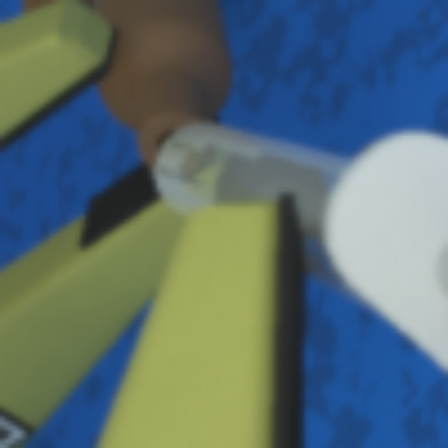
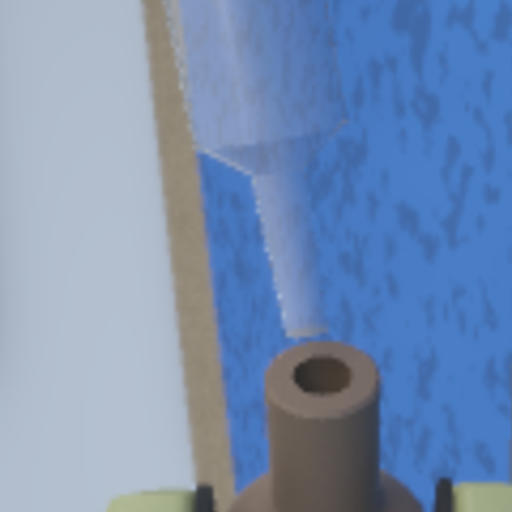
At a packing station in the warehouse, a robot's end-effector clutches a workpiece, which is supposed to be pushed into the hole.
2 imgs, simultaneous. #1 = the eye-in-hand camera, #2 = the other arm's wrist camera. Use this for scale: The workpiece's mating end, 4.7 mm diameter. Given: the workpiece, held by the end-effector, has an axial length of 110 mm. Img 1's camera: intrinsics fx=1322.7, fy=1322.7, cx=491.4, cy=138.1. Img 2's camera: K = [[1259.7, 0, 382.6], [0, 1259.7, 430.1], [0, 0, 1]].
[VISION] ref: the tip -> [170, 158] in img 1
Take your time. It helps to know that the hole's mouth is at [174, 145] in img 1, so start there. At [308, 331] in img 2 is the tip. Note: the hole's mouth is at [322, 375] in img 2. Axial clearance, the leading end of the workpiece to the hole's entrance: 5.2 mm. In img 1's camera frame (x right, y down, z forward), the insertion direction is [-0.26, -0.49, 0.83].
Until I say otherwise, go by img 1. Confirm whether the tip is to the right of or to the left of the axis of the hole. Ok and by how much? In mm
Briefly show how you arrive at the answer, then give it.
Tip at [170, 158], hole at [174, 145]
Gap along the axis ≈ 5.2 mm
Pushed straight in, it lands at [168, 140]
Its miss has a component of 5.4 px to the left
Scale that way ≈ 6.88 px/mm
Offset = 5.4 / 6.88 = 0.8 mm
Final answer: Left, 0.8 mm
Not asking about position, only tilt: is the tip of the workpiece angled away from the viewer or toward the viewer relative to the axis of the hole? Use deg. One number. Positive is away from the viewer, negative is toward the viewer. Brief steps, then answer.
Tip at [170, 158]
50 mm back along its center line: [283, 200]
If it were straight, that would be at [196, 378]
The difference has a component of 136.0 px toward the viewer
At about 7.11 px/mm, that's 136.0 / 7.11 = 19.1 mm
Its rear end leans asin(19.1 / 50) = 22° that way, so its tip points away from the viewer
Final answer: +22
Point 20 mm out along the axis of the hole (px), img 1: [183, 217]
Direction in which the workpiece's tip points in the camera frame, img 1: [-0.47, -0.08, 0.88]
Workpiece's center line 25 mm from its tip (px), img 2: [253, 35]
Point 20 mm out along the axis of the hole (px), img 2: [318, 186]
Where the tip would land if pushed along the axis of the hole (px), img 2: [309, 376]
